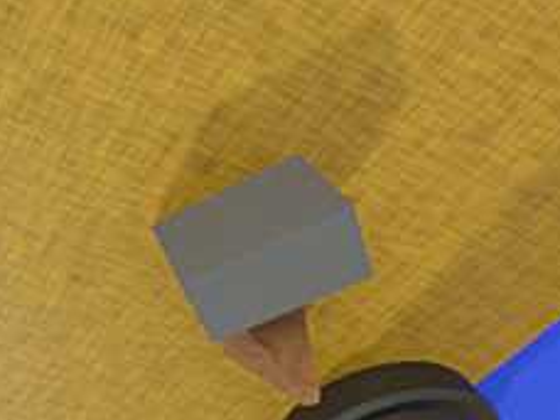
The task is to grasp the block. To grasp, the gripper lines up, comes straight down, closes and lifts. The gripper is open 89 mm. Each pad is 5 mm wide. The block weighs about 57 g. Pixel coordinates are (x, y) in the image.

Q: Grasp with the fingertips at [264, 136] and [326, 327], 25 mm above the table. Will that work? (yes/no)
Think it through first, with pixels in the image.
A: Way in: clear.
The fingers overlap it by 11 mm from their tips.
Width at the pads: 31 mm
Once gripped, the pads press on it head-on.
Weight: about 57 g
Center of mass: [255, 249], 12 mm horizontally from the middle of where it's gripped
The pads can hold that.
Answer: yes
